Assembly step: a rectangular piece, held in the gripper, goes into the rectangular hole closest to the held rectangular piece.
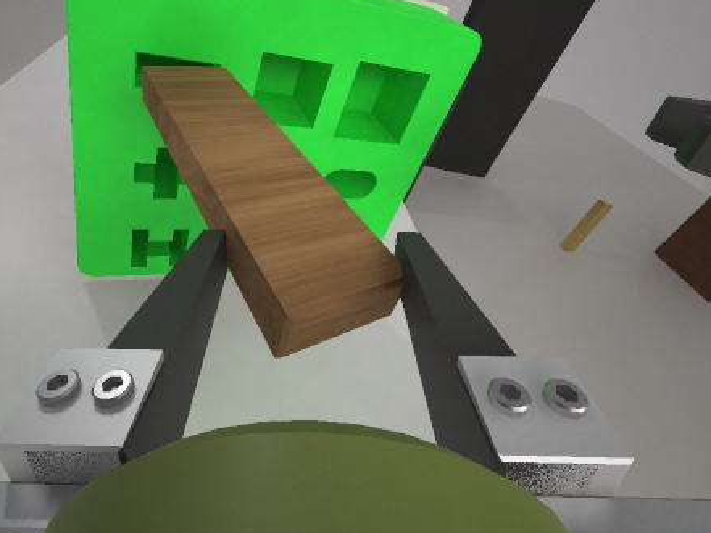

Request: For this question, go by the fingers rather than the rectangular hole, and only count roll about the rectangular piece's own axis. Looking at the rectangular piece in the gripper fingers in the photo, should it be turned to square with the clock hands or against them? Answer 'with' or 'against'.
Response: against

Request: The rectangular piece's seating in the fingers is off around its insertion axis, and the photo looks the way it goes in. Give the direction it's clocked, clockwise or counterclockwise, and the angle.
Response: clockwise, 14°

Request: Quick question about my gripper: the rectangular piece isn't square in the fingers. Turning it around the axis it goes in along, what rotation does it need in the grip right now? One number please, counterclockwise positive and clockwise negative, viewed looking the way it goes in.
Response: 14°

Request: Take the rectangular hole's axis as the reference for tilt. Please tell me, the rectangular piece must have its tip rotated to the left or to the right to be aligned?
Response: To the right.

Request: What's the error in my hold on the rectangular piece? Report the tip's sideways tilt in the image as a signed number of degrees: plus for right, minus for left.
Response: -12°

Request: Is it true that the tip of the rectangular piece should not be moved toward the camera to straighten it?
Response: Yes

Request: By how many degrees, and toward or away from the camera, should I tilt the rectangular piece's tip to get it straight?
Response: 3 degrees, away from the camera.

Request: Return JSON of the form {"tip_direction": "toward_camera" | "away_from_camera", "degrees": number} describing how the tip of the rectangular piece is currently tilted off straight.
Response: {"tip_direction": "toward_camera", "degrees": 3}

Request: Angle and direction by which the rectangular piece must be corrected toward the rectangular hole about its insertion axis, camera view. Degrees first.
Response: 4° clockwise

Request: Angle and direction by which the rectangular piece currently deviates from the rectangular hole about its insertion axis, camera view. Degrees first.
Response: 4° counterclockwise

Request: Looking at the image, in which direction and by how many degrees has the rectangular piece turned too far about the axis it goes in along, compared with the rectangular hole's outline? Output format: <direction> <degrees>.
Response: counterclockwise 4

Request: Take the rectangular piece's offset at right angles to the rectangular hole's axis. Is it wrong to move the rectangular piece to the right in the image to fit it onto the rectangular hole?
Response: Yes

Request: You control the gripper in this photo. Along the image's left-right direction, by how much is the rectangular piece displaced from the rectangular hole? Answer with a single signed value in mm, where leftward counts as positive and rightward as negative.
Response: -2.3 mm
